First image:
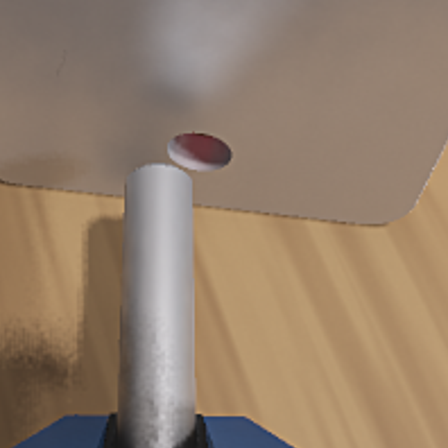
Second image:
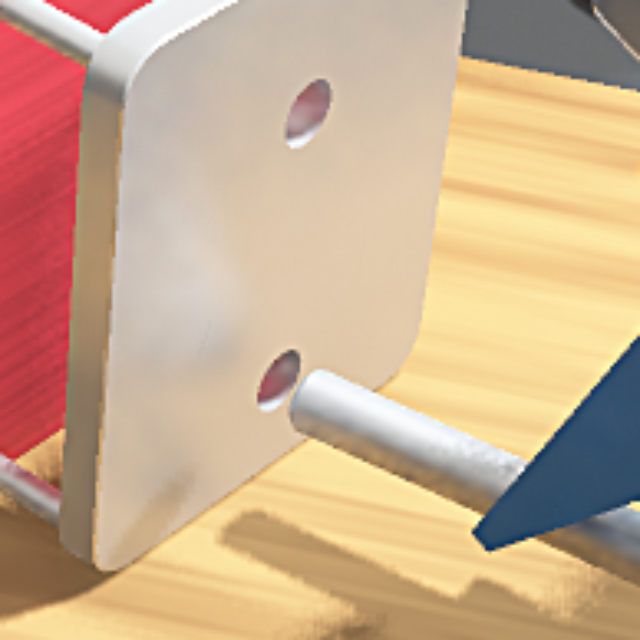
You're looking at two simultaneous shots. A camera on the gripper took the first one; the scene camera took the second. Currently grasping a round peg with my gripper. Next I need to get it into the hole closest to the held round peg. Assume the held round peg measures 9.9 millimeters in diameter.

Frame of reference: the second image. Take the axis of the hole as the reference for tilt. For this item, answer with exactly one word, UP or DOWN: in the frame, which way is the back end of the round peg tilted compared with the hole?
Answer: UP
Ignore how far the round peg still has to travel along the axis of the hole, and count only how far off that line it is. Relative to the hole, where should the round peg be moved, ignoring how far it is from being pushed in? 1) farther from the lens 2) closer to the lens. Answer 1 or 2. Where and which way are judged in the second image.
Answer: 1
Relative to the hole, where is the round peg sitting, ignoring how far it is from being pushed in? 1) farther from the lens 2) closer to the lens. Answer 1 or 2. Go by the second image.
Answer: 2
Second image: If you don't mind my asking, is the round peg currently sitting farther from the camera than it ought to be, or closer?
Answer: closer
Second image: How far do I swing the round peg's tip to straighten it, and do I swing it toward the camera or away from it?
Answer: 6°, away from the camera
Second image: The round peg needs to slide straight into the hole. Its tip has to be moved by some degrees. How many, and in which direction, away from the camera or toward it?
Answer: 6 degrees, away from the camera.
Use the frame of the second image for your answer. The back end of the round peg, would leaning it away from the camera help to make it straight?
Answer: No
